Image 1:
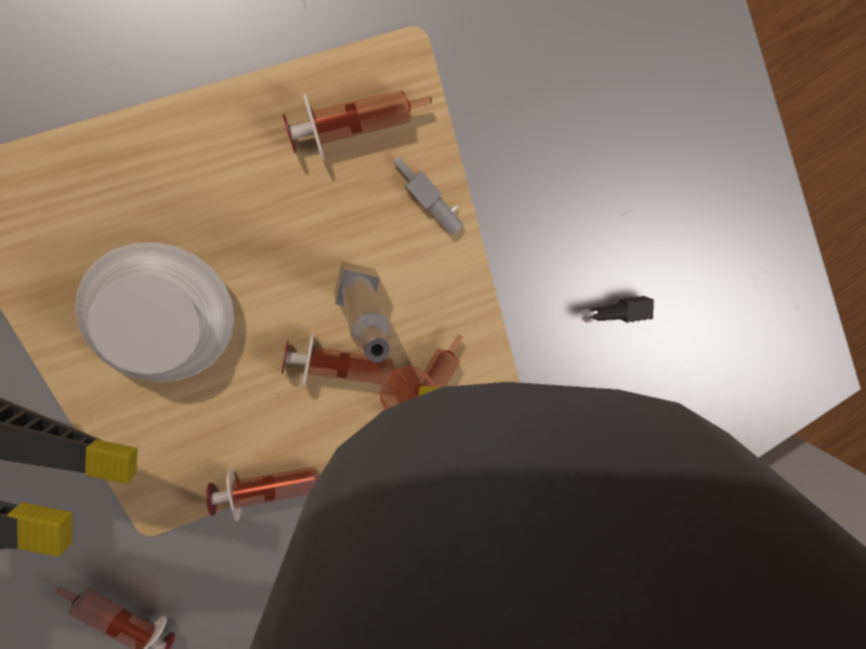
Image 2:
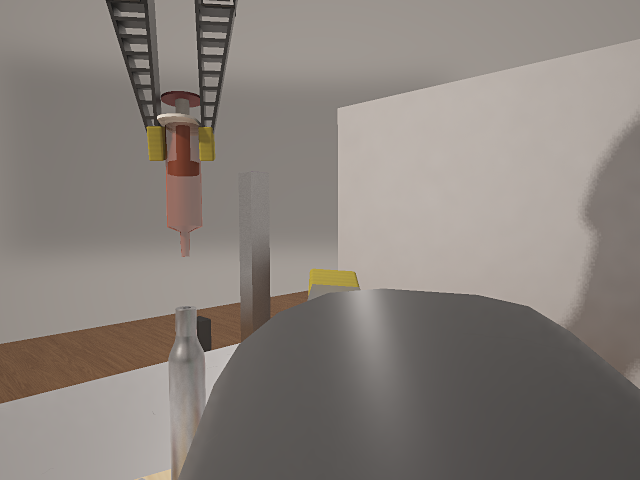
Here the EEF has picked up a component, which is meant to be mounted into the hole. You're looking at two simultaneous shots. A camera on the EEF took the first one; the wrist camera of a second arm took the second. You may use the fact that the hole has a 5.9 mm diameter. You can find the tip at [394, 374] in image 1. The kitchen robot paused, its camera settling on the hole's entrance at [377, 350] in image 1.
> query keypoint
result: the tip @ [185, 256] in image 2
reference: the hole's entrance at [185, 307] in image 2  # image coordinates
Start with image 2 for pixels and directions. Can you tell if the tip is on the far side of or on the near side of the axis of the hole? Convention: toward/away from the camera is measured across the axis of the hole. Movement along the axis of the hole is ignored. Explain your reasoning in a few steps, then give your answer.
Image 2: tip at [185, 256], hole at [185, 307]
Image 1: tip at [394, 374], hole at [377, 350]
Let g be the gap along the axis, d the offset away from image 2's camera, and s the offset to the right in image 2
s ≈ 0.5 mm
In image 2 it looks 28.5 mm out along the axis: 0.98 g + 0.2 d = 28.5
In image 1 it looks 3.5 mm across the axis (right is positive): 0.98 d - 0.22 s = 3.5
Solving: g = 28.3 mm, d = 3.7 mm
Final answer: Far side

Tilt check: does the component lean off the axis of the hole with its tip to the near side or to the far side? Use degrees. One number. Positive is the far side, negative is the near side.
-6

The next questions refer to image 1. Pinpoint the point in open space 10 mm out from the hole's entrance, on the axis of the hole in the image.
[379, 358]

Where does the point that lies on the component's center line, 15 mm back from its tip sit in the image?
[404, 389]

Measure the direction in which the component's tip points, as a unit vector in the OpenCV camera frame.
[-0.31, -0.27, 0.91]

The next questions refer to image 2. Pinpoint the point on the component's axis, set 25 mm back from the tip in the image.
[184, 212]

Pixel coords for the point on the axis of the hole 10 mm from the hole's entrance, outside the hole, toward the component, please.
[185, 290]

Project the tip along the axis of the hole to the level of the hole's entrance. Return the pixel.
[186, 306]

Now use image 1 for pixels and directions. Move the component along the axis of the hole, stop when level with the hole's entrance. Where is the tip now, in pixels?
[385, 350]

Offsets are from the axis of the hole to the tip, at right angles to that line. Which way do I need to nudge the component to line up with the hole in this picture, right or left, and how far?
Left, 3.5 mm

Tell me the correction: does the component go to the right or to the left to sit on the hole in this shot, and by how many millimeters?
To the left, 3.5 millimeters
